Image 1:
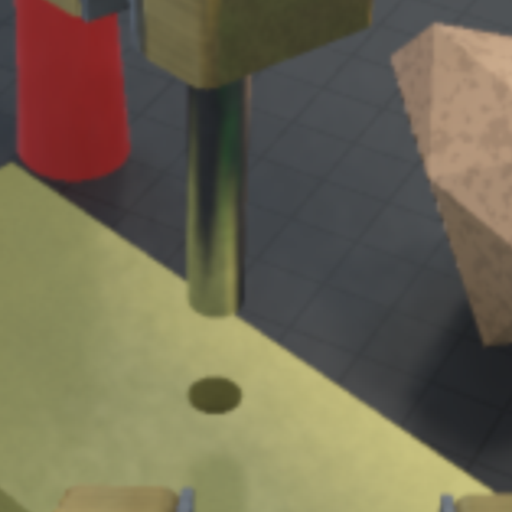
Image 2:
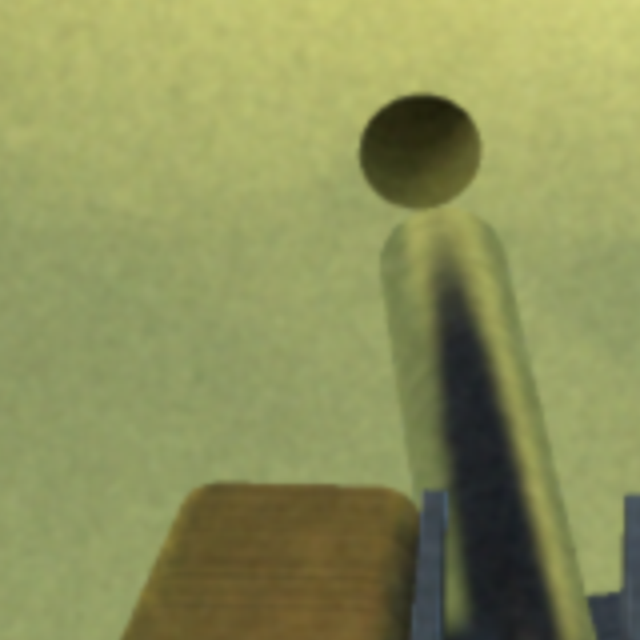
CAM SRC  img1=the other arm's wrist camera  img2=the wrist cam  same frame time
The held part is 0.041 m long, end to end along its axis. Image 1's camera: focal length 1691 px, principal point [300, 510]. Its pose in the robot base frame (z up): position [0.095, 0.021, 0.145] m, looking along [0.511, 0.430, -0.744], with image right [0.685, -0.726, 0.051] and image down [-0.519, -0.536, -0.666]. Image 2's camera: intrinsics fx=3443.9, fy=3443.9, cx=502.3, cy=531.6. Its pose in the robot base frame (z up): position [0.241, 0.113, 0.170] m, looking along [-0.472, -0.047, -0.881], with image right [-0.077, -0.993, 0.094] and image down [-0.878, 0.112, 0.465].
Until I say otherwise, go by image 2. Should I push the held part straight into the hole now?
Yes. It's lined up and straight, so push it straight in.
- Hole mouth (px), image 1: [214, 395]
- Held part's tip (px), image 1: [216, 299]
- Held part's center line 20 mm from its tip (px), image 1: [218, 124]
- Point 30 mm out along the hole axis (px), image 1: [219, 151]
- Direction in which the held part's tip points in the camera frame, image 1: [-0.05, 0.67, 0.74]
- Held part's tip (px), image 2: [442, 266]
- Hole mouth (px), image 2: [420, 152]
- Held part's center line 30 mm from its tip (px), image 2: [510, 617]
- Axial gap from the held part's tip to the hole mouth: 1.28 cm
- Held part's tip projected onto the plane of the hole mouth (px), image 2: [420, 153]
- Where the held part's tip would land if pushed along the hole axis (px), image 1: [214, 395]
